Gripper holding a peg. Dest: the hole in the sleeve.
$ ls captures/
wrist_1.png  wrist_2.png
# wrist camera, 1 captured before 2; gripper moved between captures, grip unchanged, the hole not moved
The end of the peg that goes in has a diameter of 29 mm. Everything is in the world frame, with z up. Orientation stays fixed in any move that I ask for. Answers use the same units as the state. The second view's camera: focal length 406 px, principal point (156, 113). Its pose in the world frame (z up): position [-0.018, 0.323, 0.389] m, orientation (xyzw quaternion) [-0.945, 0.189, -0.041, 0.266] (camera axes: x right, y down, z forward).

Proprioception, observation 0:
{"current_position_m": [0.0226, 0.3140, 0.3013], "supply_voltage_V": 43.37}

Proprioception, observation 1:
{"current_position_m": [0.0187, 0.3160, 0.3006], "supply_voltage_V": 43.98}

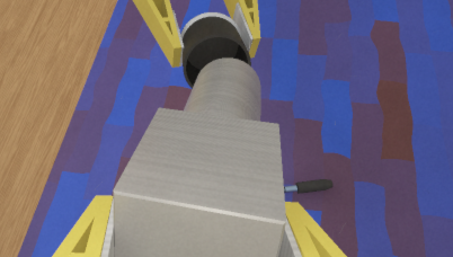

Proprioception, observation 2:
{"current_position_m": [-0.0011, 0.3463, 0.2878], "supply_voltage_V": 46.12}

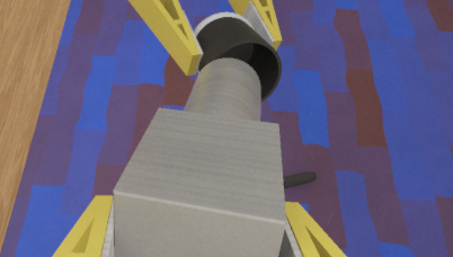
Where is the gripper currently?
[-0.0011, 0.3463, 0.2878]
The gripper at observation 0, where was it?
[0.0226, 0.3140, 0.3013]
